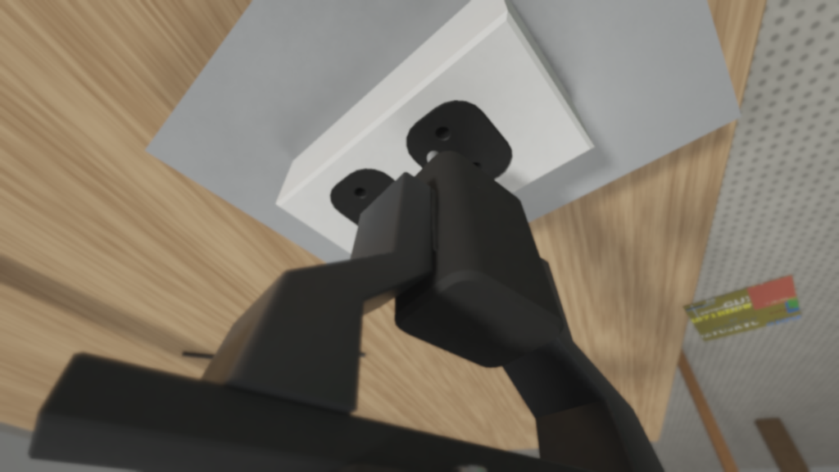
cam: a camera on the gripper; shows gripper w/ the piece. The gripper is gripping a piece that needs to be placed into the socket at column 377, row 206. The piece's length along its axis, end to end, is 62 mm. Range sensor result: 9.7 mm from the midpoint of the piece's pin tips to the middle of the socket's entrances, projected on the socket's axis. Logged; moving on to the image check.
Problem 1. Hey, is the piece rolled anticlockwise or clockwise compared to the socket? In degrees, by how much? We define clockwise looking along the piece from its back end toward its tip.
anticlockwise, 9 degrees
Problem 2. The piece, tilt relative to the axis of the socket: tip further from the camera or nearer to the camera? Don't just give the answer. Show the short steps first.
Tip at (454, 171)
50 mm back along its center line: (474, 286)
If it were straight, that would be at (461, 295)
The difference has a component of 9.0 px nearer to the camera
At about 2.37 px/mm, that's 9.0 / 2.37 = 3.8 mm
Its back end leans asin(3.8 / 50) = 4° that way, so its tip points further from the camera
Answer: further
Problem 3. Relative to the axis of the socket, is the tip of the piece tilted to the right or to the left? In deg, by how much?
left, 3 degrees
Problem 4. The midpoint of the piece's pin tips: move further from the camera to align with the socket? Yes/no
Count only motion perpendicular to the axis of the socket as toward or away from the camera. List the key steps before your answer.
Tip at (454, 171), socket at (377, 206)
Gap along the axis ≈ 9.7 mm
Pushed straight in, it lands at (453, 154)
Its miss has a component of 56.5 px nearer to the camera
Scale that way ≈ 2.04 px/mm
Offset = 56.5 / 2.04 = 27.7 mm
Answer: yes
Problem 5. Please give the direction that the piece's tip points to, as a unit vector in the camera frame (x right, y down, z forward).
[-0.02, -0.69, 0.73]
